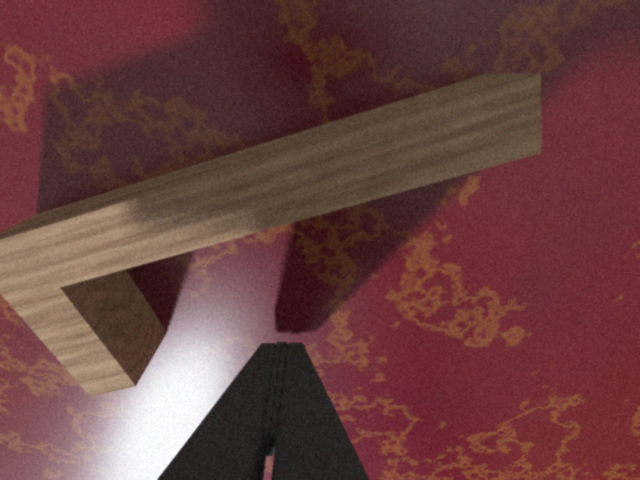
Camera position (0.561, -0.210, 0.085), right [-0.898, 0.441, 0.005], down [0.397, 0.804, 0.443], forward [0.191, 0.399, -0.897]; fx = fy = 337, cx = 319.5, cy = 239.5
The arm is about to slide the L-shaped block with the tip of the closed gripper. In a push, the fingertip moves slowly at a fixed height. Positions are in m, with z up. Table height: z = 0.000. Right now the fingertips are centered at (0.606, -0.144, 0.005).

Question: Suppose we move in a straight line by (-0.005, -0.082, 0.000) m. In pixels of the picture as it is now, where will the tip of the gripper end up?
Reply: (117, 91)

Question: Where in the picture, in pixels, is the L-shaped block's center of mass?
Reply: (207, 222)

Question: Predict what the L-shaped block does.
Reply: It slides, and turns clockwise by about 15° (seen from above).

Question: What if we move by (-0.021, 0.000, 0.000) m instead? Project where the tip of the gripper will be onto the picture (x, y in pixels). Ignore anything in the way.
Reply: (341, 329)
